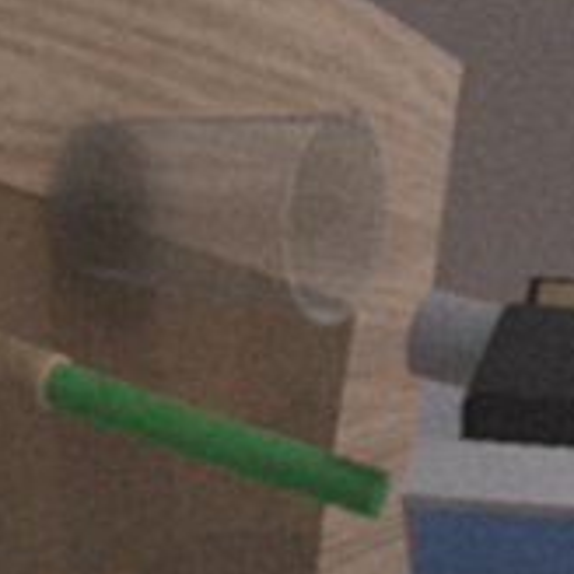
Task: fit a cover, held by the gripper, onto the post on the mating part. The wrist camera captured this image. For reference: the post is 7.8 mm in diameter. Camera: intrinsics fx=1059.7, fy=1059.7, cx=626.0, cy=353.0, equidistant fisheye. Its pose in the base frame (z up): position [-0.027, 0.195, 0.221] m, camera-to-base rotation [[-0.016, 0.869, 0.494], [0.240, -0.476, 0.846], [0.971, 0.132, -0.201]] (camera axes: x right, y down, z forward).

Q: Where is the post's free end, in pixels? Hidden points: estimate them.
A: (380, 495)

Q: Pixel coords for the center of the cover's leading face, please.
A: (424, 333)

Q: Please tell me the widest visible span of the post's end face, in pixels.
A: 51 px

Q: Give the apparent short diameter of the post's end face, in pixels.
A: 14 px

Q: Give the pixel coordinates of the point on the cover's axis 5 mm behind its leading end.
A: (454, 341)

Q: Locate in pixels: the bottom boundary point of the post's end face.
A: (374, 519)

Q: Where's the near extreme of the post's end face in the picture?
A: (373, 494)

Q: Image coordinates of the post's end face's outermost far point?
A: (387, 495)

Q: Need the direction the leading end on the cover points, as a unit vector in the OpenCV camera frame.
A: [-0.95, -0.24, 0.18]

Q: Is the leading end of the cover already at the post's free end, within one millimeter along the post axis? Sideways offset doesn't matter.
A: yes

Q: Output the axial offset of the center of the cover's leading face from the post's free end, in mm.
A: 0.7 mm

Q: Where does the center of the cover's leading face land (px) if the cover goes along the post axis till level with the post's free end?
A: (419, 331)

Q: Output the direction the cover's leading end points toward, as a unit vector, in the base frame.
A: [-0.11, 0.04, -0.99]

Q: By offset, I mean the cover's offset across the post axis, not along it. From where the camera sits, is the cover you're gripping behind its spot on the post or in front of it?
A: In front

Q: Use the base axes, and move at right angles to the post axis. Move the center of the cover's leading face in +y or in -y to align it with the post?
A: -y

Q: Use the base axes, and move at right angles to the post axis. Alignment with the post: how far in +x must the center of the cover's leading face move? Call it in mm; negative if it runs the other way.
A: 22.5

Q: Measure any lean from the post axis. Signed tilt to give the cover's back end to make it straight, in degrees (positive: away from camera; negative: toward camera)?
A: +5°

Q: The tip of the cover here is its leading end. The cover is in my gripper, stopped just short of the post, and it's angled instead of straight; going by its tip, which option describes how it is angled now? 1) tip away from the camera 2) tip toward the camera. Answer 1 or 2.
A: 1

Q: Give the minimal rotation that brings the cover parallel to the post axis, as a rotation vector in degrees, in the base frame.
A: [-4, 4, 1]

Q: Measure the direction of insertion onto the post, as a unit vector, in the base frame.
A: [-0.17, -0.03, -0.99]
